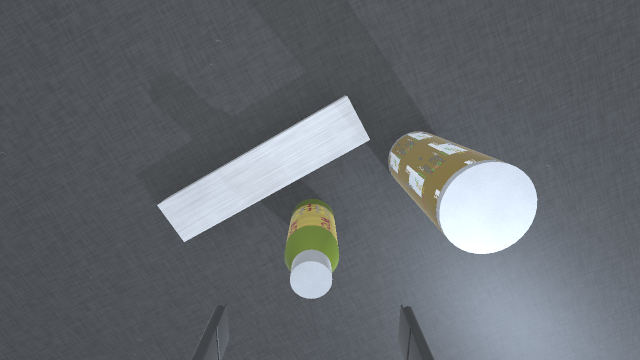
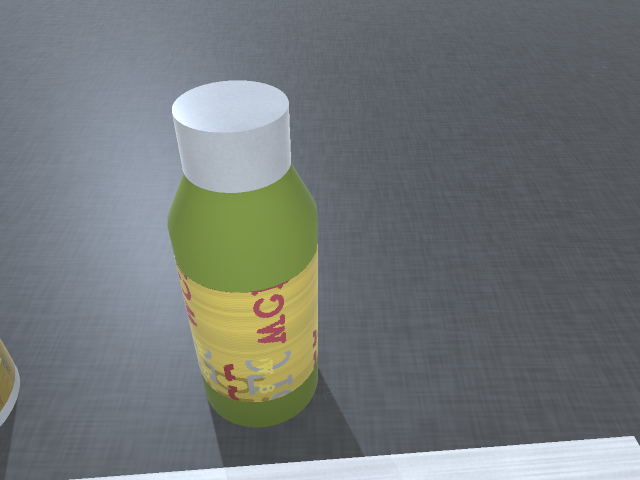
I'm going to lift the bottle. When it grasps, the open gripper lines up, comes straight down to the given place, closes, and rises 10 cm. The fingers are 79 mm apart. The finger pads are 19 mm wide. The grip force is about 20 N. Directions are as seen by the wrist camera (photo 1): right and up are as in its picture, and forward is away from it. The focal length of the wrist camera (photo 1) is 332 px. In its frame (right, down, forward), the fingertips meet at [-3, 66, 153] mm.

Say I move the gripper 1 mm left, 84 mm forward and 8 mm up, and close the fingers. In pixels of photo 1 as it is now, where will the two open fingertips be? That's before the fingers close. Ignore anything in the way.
[259, 259] and [370, 260]

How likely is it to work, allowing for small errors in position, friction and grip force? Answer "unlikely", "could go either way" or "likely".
likely
